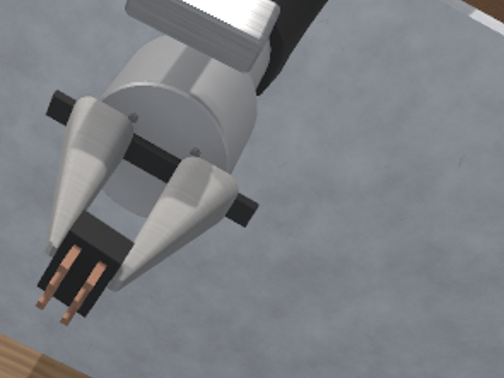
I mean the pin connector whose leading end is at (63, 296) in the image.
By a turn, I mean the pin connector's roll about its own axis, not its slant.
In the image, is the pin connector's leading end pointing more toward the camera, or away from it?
toward
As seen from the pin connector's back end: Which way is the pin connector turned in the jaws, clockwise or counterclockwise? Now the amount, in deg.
counterclockwise, 5 deg
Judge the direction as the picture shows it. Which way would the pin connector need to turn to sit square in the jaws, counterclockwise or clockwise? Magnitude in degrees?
counterclockwise, 5 deg
